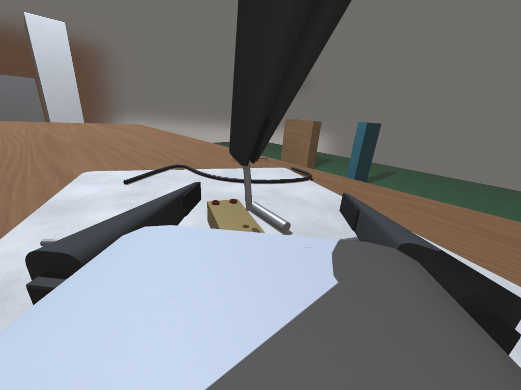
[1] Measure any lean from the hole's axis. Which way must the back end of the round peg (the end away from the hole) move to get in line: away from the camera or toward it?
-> Away from the camera
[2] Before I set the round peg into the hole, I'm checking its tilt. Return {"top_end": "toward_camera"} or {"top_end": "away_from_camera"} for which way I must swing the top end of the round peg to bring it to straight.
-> {"top_end": "away_from_camera"}
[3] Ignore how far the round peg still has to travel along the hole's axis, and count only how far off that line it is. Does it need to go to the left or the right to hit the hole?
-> left
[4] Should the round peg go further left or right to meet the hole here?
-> left
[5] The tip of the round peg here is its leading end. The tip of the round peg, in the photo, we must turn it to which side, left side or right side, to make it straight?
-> left
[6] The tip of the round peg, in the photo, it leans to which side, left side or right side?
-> right
